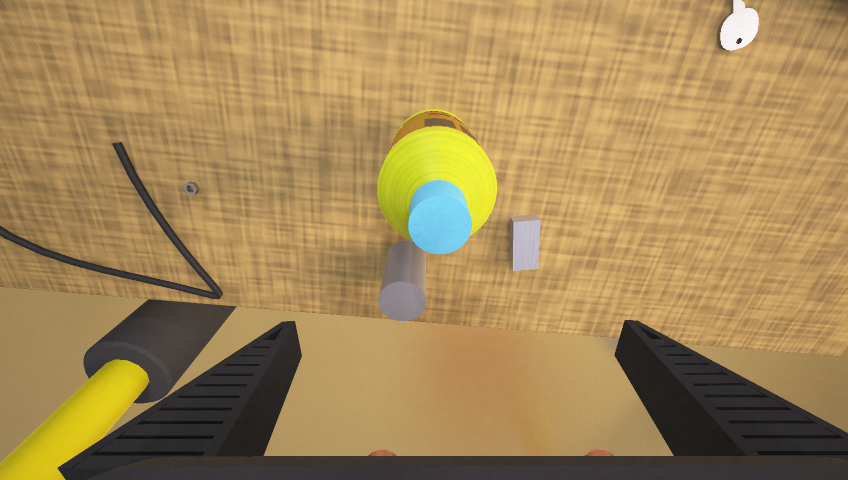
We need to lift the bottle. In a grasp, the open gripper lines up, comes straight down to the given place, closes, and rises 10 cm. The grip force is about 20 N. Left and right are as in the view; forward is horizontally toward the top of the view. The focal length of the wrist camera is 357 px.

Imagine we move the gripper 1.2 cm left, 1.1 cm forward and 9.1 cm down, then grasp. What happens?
It's held firmly, and lifts cleanly.

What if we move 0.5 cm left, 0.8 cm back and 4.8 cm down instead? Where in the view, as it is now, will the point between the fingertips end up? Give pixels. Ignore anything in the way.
(438, 279)

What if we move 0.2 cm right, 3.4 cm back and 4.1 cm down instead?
(451, 334)

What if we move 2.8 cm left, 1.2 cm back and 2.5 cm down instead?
(379, 318)

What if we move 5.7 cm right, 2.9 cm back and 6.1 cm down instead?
(559, 300)

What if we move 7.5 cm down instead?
(446, 236)

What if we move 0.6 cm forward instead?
(459, 323)

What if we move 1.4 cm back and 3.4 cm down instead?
(449, 308)

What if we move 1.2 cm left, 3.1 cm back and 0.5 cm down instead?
(421, 397)
